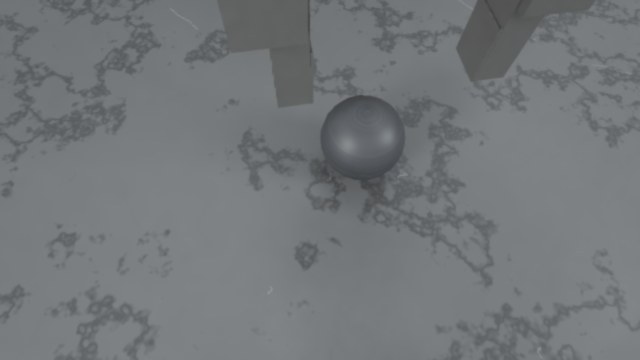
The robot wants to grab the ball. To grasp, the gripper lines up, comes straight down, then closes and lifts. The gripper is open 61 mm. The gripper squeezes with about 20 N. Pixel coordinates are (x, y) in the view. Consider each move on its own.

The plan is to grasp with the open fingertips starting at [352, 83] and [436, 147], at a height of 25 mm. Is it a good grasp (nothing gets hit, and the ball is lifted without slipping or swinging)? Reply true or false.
false

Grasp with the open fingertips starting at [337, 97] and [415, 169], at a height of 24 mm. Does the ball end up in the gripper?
Yes
